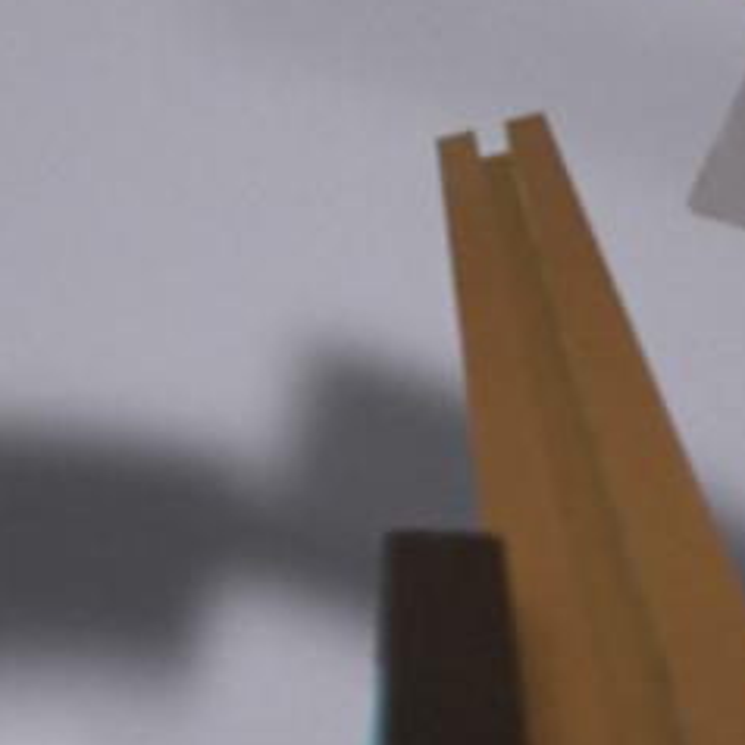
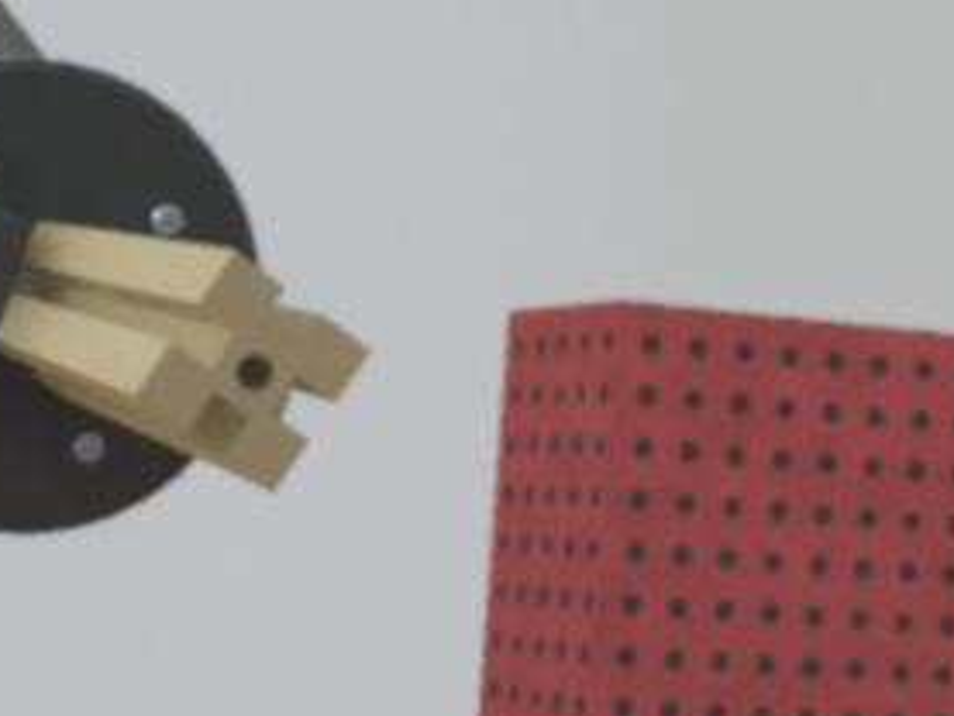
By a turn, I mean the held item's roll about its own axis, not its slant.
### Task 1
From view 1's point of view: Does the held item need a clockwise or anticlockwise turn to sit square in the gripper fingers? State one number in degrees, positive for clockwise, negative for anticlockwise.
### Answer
16
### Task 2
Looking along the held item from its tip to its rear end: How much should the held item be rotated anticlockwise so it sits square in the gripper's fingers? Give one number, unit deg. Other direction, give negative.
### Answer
16
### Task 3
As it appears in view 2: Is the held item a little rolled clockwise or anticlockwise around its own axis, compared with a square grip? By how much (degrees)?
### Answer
16 deg clockwise
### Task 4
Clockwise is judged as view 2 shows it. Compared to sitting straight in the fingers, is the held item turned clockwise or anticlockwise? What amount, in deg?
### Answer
16 deg clockwise
